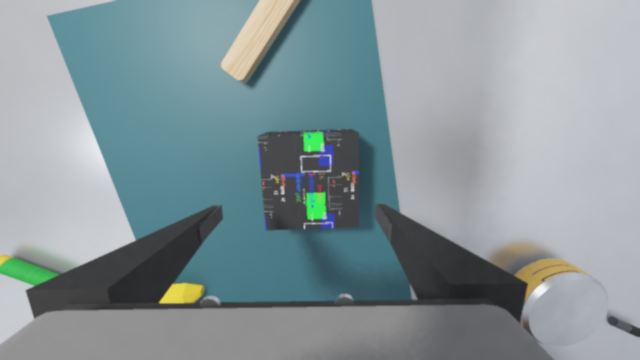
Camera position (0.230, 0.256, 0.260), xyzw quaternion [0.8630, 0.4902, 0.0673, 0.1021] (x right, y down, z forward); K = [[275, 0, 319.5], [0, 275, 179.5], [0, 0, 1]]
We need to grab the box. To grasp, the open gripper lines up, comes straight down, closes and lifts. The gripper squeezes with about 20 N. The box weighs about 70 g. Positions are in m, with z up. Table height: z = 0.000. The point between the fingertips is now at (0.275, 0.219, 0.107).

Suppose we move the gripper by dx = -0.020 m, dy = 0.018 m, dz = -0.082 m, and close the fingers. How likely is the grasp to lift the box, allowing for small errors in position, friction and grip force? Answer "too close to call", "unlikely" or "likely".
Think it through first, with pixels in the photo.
Open fingertips: (257, 148) and (362, 148)
Their height above the table: 0.025 m
Way in: clear.
The fingers overlap it by 0.021 m from their tips.
Width at the pads: 0.078 m
Once gripped, the pads press on it head-on.
Weight: about 70 g
Center of mass: (310, 177), 0.026 m horizontally from the middle of where it's gripped
The pads can hold that.
Answer: likely
